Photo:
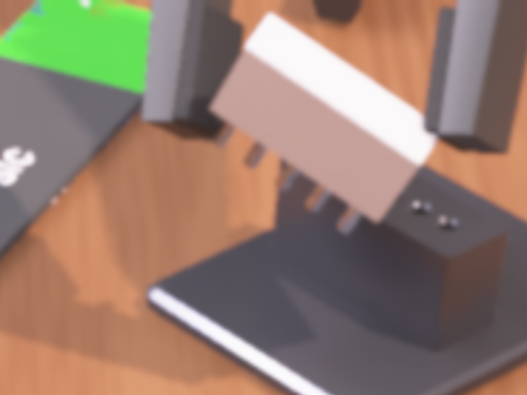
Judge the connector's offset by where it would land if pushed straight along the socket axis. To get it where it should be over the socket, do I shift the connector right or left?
right
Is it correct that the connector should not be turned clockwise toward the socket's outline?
No
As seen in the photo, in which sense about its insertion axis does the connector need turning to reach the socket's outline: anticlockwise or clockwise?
clockwise
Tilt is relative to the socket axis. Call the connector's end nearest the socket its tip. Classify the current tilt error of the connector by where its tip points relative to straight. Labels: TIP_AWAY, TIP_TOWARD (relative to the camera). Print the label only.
TIP_AWAY
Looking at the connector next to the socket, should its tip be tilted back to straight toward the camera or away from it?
Its tip should be tilted back toward the camera.
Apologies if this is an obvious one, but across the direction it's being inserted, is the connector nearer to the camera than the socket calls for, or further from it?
nearer
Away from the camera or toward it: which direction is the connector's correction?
Away from the camera.
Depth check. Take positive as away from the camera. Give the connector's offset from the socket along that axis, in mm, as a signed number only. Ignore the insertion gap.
-13.9
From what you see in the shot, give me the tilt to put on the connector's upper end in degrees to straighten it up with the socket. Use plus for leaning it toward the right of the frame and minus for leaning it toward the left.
-14°
